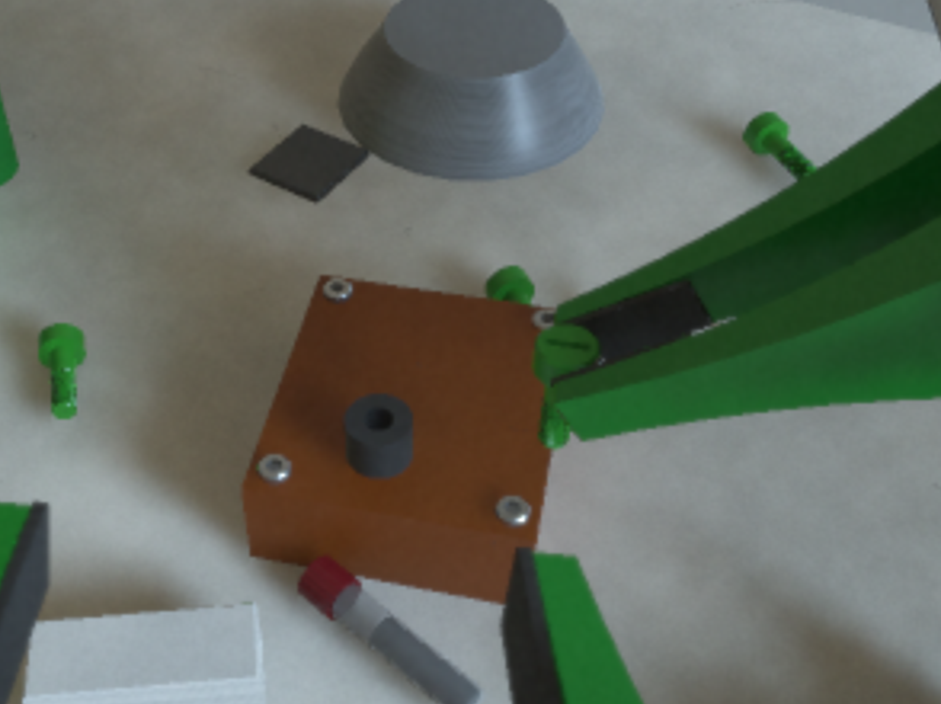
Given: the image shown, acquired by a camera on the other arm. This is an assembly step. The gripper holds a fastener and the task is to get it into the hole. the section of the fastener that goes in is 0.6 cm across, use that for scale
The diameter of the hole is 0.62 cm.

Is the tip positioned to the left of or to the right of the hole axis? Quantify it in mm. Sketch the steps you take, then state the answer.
Tip at (553, 438), hole at (378, 419)
Gap along the axis ≈ 5.8 mm
Pushed straight in, it lands at (550, 457)
Its miss has a component of 173.8 px to the right
Scale that way ≈ 5.16 px/mm
Offset = 173.8 / 5.16 = 33.7 mm
Answer: right, 33.7 mm
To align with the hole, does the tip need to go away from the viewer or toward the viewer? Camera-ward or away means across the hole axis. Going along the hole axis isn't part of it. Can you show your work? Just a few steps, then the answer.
Tip at (553, 438), hole at (378, 419)
Gap along the axis ≈ 5.8 mm
Pushed straight in, it lands at (550, 457)
Its miss has a component of 25.2 px toward the viewer
Scale that way ≈ 3.92 px/mm
Offset = 25.2 / 3.92 = 6.4 mm
Answer: away
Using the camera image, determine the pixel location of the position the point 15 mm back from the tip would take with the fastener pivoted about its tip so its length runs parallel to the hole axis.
(561, 384)
